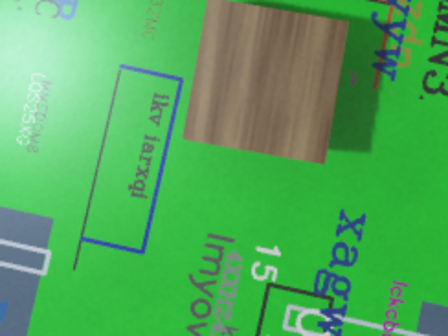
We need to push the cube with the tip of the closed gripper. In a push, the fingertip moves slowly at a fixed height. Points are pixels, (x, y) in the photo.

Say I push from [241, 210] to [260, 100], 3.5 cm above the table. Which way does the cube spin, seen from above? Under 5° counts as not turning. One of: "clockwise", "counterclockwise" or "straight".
straight
